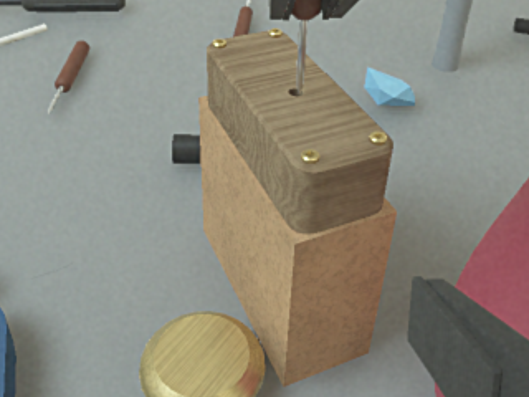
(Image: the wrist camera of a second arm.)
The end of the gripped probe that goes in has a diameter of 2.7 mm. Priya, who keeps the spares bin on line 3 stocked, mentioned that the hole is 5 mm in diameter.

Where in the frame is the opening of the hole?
(295, 92)

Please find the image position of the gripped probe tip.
(299, 94)

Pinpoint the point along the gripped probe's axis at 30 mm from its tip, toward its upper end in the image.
(304, 13)

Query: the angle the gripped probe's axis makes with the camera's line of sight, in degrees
57°

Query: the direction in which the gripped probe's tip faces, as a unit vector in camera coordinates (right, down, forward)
[-0.02, 0.82, 0.58]

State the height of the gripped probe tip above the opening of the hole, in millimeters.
1 mm

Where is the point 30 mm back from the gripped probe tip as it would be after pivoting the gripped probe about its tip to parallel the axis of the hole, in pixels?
(304, 13)

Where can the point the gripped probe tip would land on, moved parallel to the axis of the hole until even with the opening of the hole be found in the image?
(298, 95)

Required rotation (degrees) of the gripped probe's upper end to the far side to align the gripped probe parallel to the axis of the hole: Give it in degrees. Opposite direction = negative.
0

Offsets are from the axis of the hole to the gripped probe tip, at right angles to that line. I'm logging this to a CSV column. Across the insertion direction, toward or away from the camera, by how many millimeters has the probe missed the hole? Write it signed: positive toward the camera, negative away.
2

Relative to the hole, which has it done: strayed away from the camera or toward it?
toward
